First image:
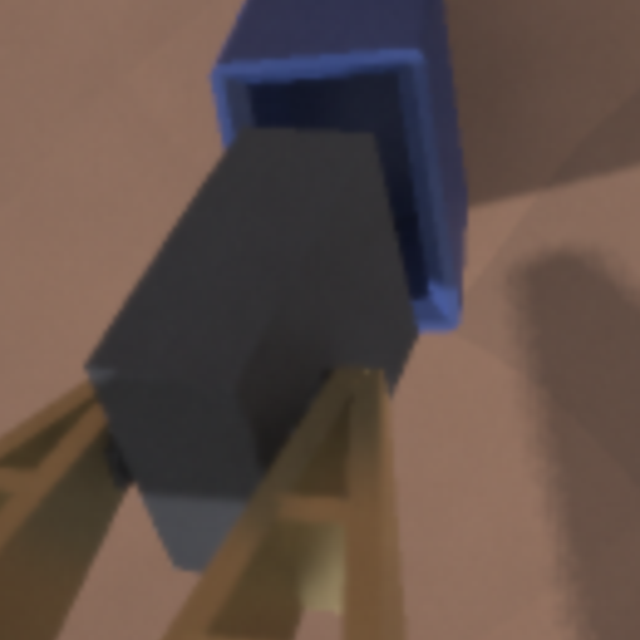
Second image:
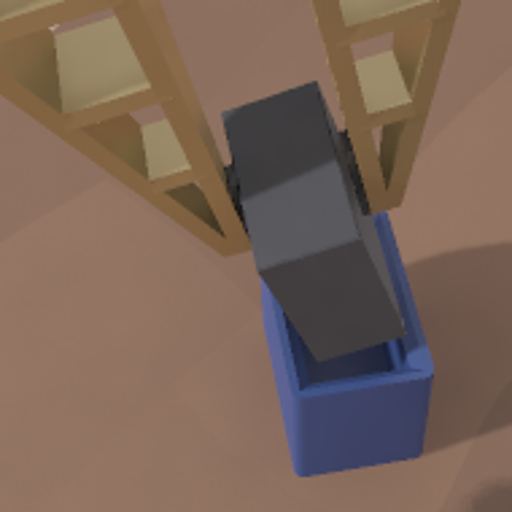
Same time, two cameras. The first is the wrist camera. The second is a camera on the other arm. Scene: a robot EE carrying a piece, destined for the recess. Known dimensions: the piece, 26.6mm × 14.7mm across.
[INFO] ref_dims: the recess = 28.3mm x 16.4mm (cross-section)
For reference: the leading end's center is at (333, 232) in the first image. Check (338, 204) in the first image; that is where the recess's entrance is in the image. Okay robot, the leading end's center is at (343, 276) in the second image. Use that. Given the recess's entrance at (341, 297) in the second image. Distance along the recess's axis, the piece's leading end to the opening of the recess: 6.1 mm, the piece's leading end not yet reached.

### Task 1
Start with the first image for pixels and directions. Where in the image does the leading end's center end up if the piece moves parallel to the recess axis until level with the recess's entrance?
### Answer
(339, 204)

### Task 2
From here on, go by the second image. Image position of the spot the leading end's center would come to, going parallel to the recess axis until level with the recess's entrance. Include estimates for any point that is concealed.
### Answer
(342, 297)

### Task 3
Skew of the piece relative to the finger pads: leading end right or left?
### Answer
Right

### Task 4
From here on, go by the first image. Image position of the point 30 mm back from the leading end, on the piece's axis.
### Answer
(225, 435)

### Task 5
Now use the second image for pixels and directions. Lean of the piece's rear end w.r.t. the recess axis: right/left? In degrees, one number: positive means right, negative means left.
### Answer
-12.8

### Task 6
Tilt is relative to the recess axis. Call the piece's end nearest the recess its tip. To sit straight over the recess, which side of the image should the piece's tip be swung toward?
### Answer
Left

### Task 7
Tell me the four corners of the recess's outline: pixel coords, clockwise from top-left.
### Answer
(278, 238), (371, 223), (410, 361), (309, 377)

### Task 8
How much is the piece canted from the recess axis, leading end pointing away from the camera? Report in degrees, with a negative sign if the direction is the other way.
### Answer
11.5

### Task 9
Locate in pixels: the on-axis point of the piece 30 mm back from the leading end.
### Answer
(298, 192)

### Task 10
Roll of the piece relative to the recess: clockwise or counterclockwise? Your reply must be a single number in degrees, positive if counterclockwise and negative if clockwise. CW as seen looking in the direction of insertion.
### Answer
0.7

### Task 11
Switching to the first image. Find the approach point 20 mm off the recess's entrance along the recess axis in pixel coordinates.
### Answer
(317, 304)

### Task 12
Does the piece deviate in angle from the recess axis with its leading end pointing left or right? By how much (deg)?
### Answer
Right, 11.4 degrees

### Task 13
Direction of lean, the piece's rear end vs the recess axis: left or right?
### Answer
Left
